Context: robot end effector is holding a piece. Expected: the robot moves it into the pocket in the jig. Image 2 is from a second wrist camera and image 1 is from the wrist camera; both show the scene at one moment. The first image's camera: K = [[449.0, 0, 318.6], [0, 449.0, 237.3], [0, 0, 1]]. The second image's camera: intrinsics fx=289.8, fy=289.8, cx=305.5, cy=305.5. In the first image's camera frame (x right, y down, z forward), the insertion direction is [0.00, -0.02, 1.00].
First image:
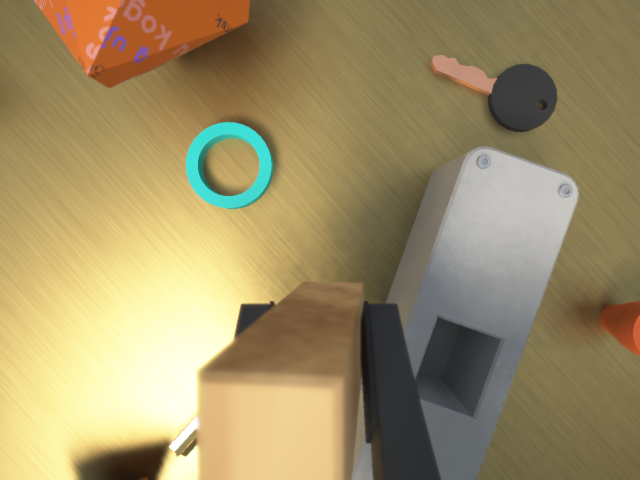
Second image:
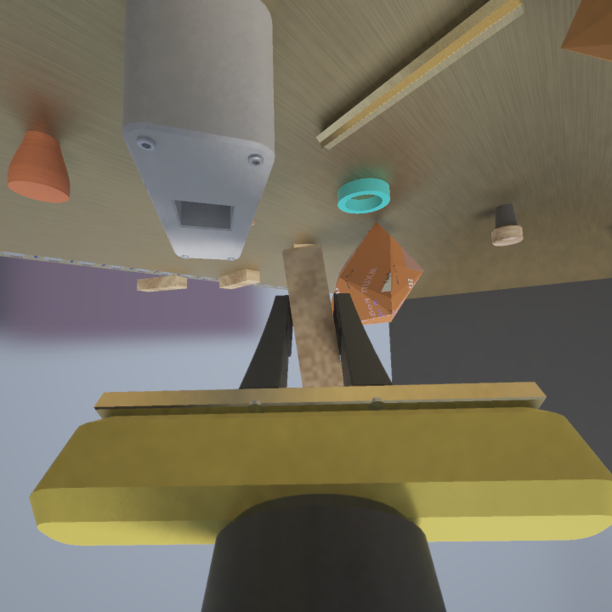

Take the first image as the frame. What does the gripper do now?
Swing the piece's rear end 7° to the right, pivoting on its tip. Twist it 19° clockwise, as seen from its rear end. Shift the piece 38.5 mm to the right and 17.4 mm toward the bottom of the picture. Then push it straight in.
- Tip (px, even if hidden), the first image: (333, 319)
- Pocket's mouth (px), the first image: (456, 368)
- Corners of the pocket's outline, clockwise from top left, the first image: (438, 317), (502, 340), (473, 418), (410, 396)
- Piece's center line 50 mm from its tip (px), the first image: (306, 382)
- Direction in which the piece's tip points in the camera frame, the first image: [0.13, -0.04, 0.99]
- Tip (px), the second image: (302, 253)
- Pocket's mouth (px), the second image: (205, 217)
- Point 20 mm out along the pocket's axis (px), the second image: (205, 265)
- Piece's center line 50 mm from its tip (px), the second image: (319, 362)
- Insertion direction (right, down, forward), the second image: [-0.03, -1.00, 0.09]
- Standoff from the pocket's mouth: 11.5 mm
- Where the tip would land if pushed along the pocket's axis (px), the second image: (301, 229)
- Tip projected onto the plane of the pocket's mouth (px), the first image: (332, 312)
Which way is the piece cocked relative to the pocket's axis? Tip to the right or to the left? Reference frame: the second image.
Left
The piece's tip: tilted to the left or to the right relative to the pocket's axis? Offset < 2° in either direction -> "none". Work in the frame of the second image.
Left
